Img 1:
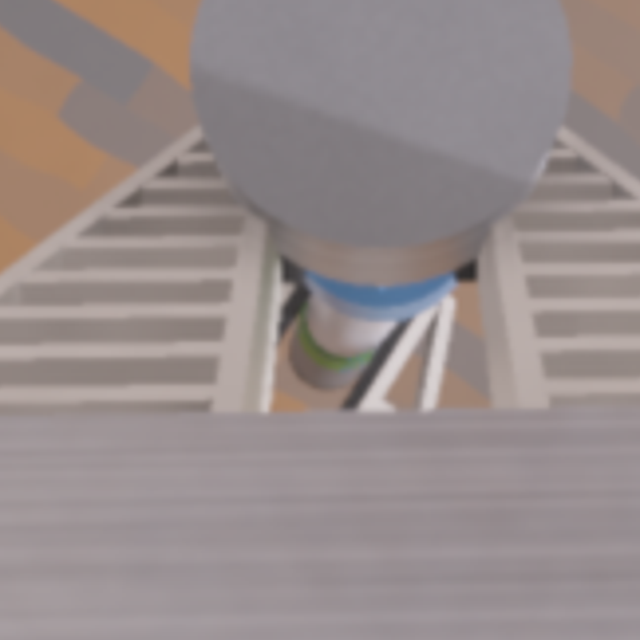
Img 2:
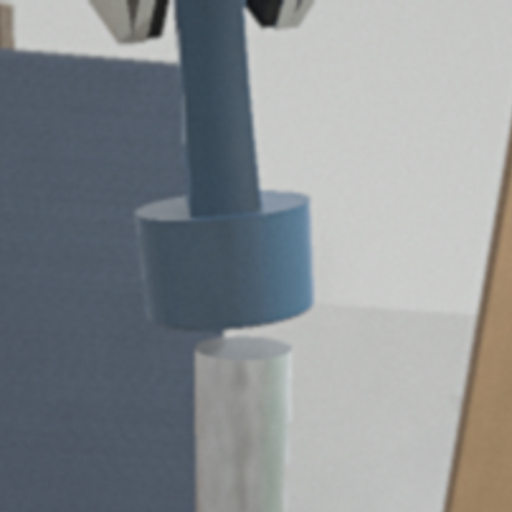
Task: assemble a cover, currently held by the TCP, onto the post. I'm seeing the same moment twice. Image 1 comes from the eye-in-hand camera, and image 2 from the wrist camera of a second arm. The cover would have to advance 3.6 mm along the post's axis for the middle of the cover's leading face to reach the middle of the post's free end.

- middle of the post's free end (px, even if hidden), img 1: (374, 268)
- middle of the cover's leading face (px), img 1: (381, 231)
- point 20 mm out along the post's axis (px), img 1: (390, 240)
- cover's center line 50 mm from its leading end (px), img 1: (381, 111)
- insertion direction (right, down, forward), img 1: [-0.10, 0.19, 0.98]
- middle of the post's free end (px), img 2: (243, 347)
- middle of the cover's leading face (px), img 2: (230, 309)
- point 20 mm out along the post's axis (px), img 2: (244, 154)
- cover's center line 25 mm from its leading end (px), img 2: (211, 62)
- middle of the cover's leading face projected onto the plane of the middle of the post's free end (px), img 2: (230, 341)
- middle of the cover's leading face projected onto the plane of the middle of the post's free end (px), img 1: (379, 236)

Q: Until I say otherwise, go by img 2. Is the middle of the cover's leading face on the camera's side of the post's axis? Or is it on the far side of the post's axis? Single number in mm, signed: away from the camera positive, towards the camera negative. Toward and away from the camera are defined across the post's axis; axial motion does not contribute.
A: 3

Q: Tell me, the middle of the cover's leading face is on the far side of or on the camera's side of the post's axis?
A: far side

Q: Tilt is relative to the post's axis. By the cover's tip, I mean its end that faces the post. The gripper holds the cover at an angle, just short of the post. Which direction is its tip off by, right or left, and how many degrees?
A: Right, 5 degrees

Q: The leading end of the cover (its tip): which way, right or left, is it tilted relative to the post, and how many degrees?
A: Right, 5°

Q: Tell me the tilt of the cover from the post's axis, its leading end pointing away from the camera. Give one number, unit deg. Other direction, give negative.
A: 1
